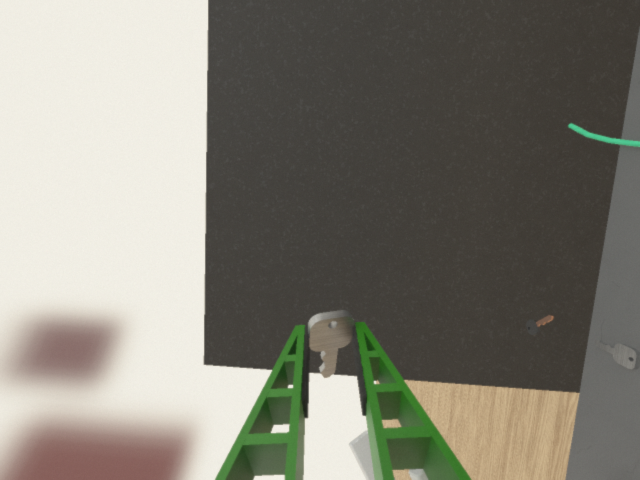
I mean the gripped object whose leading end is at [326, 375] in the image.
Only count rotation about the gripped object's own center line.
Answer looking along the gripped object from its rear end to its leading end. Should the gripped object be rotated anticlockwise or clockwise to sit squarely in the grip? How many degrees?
Clockwise, 13°
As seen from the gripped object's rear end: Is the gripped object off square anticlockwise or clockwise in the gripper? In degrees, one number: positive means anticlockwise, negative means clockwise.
13
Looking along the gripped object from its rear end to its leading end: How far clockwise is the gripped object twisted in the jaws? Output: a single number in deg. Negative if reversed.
-13
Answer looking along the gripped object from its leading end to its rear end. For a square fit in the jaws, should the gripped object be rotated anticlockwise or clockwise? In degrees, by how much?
Anticlockwise, 13°
